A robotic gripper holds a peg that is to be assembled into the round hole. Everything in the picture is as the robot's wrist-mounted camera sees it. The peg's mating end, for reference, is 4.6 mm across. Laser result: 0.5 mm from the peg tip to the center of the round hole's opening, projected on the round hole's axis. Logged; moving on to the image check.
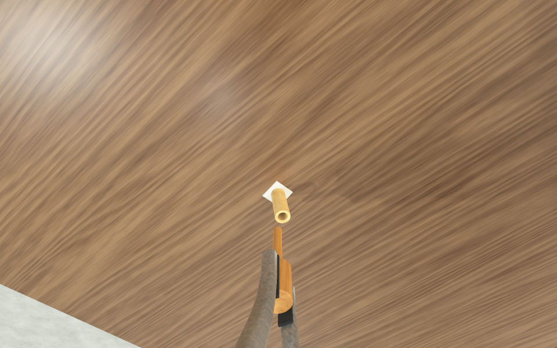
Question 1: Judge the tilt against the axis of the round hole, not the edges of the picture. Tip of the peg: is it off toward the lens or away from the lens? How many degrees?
Away from the lens, 7°

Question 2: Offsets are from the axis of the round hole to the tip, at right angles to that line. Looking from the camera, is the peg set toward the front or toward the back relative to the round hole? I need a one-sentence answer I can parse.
It is set toward the back.
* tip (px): (277, 230)
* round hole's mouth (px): (282, 216)
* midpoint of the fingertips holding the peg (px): (278, 268)
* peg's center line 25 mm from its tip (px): (277, 260)
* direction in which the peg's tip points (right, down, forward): [0.00, -0.40, 0.92]
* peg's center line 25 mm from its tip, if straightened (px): (283, 264)
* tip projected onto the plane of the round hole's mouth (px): (277, 229)
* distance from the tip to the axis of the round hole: 9 mm
